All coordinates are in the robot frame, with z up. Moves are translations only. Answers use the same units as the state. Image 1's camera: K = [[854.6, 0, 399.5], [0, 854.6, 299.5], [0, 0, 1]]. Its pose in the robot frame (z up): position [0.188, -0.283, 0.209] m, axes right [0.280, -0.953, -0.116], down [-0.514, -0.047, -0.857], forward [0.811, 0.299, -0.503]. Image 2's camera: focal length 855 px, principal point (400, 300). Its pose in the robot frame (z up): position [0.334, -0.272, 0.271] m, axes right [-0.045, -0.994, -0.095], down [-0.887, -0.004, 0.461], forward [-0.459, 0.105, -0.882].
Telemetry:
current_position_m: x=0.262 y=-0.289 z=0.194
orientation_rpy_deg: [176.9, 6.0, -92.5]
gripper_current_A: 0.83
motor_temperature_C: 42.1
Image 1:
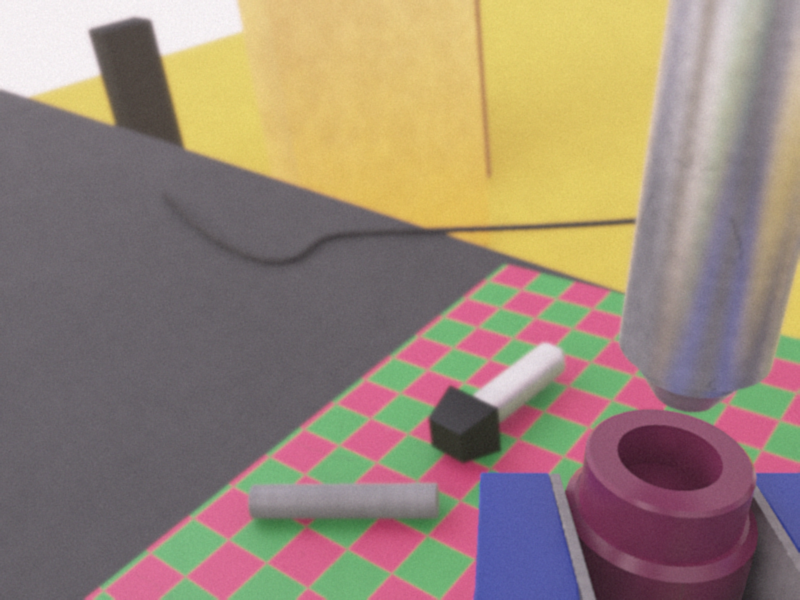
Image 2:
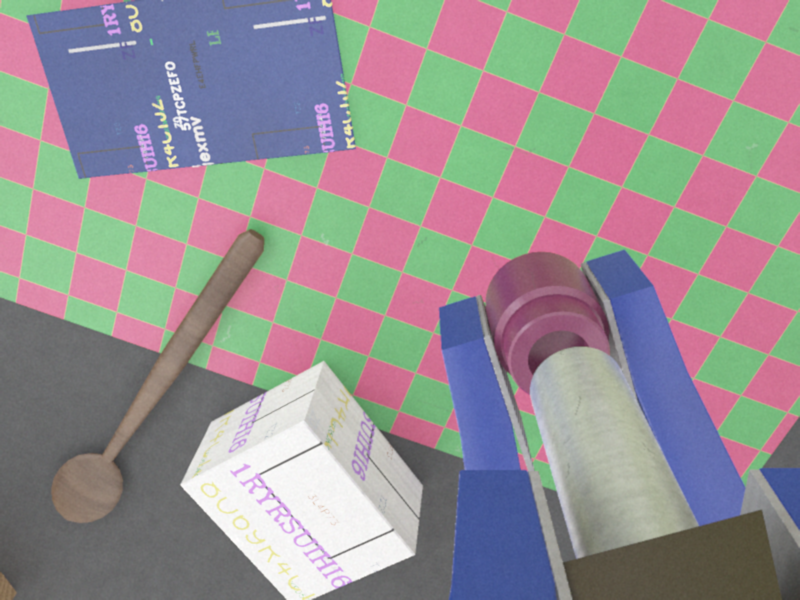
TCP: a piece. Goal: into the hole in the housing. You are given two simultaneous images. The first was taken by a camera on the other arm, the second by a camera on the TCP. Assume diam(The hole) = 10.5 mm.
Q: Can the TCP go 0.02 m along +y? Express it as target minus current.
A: x=0.000 y=0.020 z=0.000
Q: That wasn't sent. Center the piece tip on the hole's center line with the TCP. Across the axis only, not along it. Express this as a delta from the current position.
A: x=-0.001 y=0.000 z=0.000
